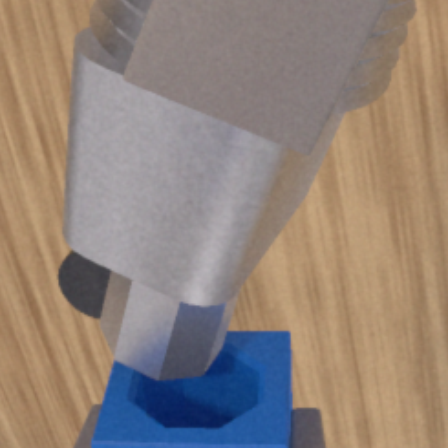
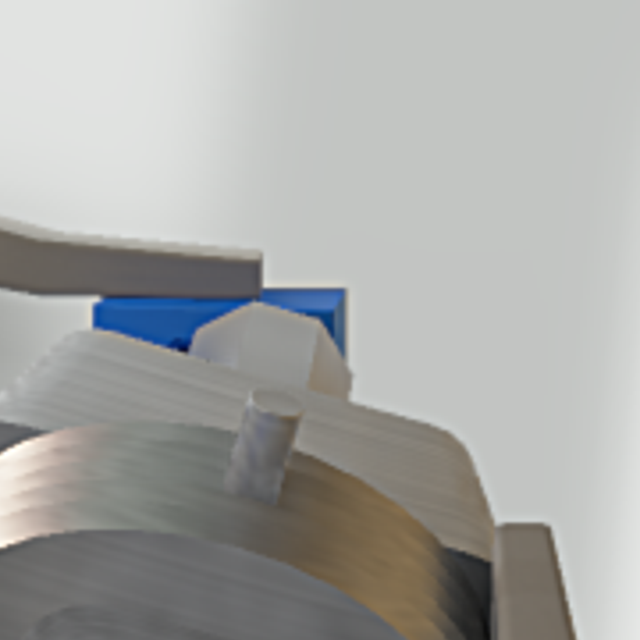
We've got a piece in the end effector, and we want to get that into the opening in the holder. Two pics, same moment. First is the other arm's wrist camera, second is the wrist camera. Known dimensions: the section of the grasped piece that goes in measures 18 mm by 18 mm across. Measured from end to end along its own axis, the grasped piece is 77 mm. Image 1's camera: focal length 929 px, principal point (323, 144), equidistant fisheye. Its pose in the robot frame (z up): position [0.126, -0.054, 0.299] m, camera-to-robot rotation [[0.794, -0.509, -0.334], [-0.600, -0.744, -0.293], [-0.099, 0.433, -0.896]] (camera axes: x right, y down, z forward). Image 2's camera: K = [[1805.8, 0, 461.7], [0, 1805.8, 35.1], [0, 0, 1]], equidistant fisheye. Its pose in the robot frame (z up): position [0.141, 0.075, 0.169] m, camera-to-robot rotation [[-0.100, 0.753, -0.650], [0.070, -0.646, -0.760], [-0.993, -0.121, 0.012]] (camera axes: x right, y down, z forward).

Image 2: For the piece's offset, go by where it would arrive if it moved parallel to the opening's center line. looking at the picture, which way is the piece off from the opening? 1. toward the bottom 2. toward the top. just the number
2

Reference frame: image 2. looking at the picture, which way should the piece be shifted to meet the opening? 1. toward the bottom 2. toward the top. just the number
1

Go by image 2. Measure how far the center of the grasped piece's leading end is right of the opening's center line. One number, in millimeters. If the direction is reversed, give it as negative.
6.7

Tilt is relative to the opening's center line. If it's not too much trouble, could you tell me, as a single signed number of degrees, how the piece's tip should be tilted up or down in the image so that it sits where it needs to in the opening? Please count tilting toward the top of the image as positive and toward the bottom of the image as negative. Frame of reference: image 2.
-17°

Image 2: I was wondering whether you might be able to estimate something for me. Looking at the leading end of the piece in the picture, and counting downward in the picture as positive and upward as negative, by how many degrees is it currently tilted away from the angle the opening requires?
-17°
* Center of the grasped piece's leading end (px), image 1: (159, 341)
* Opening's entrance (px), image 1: (197, 383)
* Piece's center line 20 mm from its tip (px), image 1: (188, 237)
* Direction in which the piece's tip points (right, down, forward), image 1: [-0.30, 0.86, 0.41]
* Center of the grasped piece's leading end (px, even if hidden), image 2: (267, 377)
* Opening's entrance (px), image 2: (211, 428)
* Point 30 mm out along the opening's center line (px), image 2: (174, 476)
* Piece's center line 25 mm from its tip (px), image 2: (241, 482)
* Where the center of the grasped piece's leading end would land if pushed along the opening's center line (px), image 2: (269, 374)
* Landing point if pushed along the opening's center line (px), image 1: (161, 355)

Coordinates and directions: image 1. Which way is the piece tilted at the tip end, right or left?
Left

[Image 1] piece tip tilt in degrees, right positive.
-17

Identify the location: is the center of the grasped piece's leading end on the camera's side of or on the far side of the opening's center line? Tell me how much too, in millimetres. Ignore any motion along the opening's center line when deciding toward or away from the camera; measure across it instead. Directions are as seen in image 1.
7.6 mm to the far side
